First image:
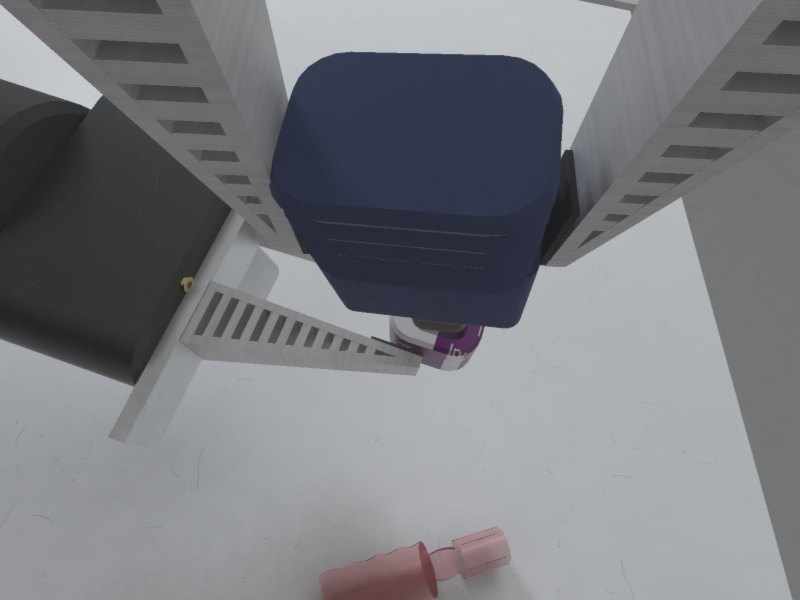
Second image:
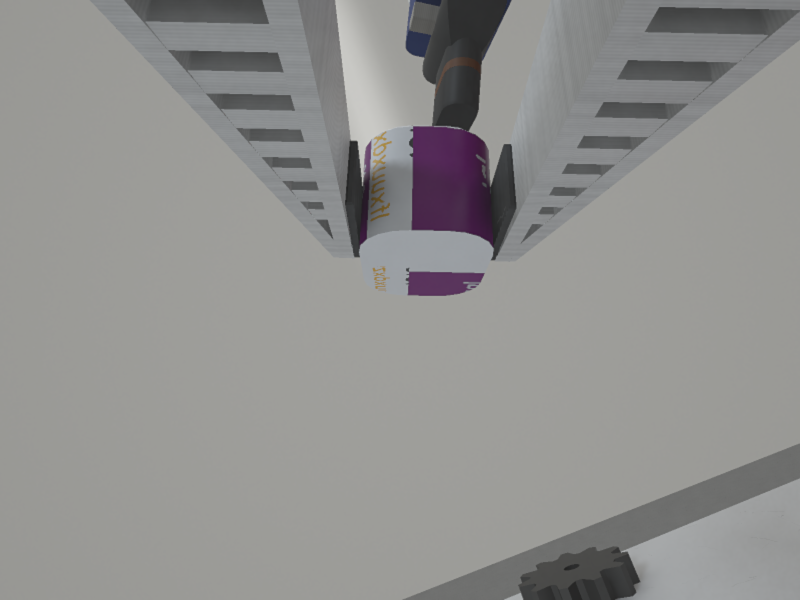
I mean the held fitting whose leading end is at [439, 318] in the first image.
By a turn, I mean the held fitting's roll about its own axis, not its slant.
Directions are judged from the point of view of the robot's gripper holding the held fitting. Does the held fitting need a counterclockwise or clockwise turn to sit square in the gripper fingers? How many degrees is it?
6° counterclockwise
